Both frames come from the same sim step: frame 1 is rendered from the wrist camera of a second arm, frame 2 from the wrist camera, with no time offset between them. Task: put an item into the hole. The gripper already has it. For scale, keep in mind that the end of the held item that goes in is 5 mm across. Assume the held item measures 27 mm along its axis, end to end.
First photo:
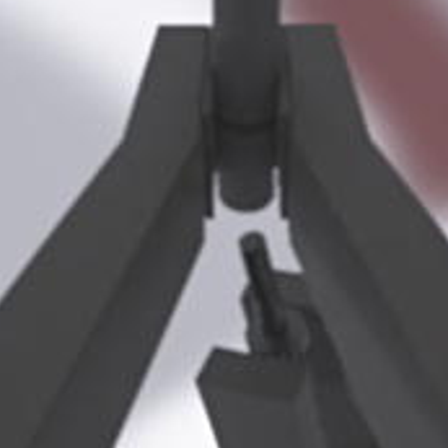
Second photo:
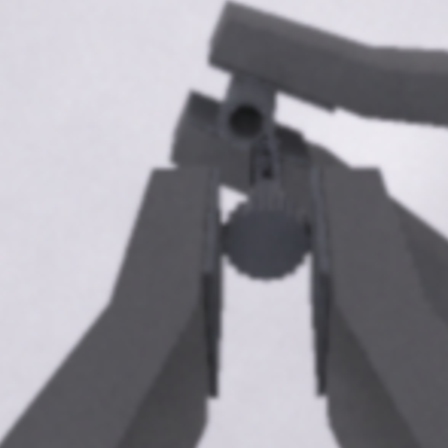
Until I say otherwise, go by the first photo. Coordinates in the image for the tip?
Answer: (251, 239)
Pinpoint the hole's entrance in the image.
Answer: (246, 194)
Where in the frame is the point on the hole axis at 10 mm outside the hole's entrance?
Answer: (246, 234)
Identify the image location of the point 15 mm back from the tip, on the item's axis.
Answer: (267, 299)
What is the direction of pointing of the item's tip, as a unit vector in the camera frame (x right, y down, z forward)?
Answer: [-0.19, -0.82, -0.53]
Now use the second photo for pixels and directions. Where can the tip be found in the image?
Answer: (265, 147)
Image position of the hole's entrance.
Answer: (246, 122)
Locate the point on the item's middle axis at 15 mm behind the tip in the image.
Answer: (266, 198)
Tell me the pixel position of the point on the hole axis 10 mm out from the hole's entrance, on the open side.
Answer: (243, 139)
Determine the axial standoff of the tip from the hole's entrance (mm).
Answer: 7
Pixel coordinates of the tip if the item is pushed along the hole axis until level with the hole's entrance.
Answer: (266, 135)
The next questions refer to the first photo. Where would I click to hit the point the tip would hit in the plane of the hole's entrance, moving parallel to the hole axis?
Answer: (251, 211)
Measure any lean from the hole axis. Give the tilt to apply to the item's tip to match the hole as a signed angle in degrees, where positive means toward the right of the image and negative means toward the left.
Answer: +11°
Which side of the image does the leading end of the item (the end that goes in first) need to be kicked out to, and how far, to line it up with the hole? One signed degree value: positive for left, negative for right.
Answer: -11°
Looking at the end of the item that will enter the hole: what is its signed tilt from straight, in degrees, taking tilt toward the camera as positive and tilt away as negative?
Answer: -6°
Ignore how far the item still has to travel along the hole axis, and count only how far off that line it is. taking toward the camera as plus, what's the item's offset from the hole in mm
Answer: +4 mm
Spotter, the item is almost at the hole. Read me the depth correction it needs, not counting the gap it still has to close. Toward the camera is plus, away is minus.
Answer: -4 mm
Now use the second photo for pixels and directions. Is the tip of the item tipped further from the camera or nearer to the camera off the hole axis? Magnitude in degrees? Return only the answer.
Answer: 12° nearer
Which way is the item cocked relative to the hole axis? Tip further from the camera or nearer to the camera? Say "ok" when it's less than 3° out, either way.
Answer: nearer
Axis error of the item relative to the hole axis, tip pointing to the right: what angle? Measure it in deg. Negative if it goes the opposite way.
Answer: -3
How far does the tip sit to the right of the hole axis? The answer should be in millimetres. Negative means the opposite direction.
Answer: 4
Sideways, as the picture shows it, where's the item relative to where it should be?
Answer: Too far right
